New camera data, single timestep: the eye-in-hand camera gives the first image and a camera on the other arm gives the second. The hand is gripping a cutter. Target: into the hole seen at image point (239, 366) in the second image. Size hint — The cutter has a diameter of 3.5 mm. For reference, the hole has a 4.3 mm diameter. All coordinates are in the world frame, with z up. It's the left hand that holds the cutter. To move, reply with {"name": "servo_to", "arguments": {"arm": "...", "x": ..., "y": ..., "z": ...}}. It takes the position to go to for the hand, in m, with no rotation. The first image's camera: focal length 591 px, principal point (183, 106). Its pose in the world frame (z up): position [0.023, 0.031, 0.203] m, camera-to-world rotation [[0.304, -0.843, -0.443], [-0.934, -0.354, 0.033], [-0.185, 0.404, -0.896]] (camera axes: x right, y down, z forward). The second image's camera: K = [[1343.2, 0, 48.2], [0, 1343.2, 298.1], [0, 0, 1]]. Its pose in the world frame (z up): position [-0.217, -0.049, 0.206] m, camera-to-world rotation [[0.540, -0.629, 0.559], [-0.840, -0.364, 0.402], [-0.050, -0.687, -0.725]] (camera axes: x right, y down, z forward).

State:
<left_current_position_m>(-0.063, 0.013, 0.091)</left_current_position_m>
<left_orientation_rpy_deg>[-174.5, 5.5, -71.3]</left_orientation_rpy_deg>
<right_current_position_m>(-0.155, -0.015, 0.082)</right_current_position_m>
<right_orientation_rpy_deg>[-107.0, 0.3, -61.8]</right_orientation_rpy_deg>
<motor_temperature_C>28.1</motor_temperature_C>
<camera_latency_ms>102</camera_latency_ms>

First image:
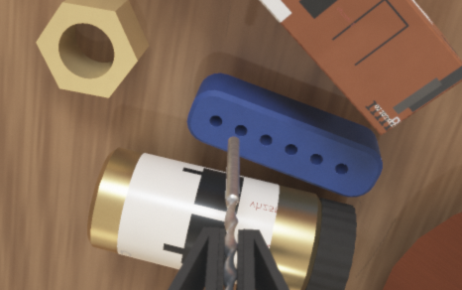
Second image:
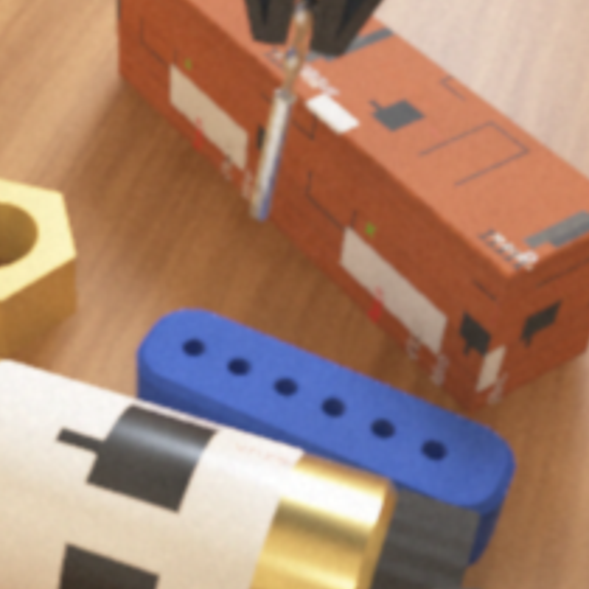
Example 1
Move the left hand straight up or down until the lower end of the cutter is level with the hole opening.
{"name": "servo_to", "arguments": {"arm": "left", "x": -0.063, "y": 0.013, "z": 0.063}}
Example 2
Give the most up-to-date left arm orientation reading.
[-174.5, 5.5, -71.3]
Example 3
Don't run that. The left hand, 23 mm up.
{"name": "servo_to", "arguments": {"arm": "left", "x": -0.063, "y": 0.013, "z": 0.114}}
